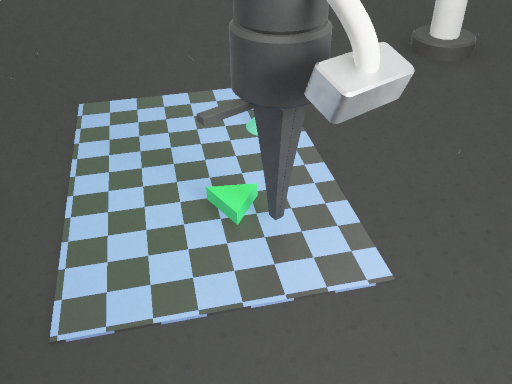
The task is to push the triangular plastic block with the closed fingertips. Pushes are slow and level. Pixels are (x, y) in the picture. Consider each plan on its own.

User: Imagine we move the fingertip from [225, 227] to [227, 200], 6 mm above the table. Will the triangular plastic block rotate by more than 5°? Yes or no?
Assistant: No

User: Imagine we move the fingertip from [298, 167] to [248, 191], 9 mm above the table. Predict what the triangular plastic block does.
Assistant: It slides along with almost no turn.
